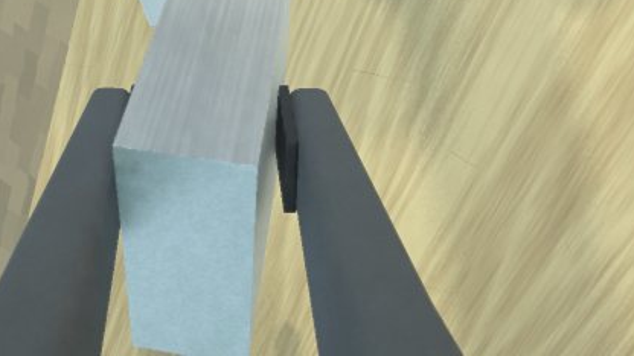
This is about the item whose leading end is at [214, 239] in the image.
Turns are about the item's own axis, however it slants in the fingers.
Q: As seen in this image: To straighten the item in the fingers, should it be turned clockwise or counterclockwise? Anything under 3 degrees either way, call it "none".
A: counterclockwise
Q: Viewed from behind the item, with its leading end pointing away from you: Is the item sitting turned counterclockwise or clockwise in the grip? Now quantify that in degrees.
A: clockwise, 10 degrees
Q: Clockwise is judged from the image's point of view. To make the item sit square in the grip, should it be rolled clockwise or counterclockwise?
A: counterclockwise
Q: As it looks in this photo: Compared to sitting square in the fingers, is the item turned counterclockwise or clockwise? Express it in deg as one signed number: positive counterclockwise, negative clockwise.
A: -10
